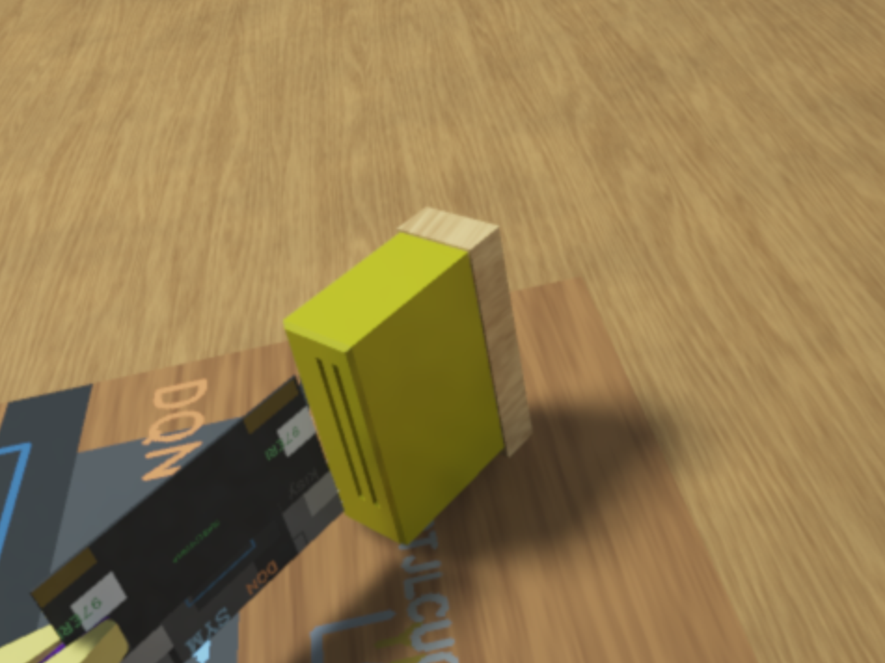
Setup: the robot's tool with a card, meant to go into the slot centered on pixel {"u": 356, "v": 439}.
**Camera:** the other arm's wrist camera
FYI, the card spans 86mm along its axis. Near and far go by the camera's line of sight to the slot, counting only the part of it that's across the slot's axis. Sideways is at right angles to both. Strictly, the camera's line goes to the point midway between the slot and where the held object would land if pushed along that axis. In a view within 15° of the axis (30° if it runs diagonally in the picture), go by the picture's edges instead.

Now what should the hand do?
Move the card 5.4 mm toward the bottom of the picture and 5.0 mm toward the viewer. Then slide it straight in.
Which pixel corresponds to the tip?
(320, 445)
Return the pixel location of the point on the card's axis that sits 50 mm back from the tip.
(188, 563)
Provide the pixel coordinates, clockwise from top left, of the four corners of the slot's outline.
(331, 363), (337, 366), (379, 507), (373, 504)
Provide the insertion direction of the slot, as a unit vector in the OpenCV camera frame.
[0.61, -0.54, 0.57]
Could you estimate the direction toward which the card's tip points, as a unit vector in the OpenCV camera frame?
[0.62, -0.56, 0.55]
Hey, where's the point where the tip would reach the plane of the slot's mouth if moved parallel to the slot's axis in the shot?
(338, 430)
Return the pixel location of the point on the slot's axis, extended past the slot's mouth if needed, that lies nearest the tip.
(339, 454)
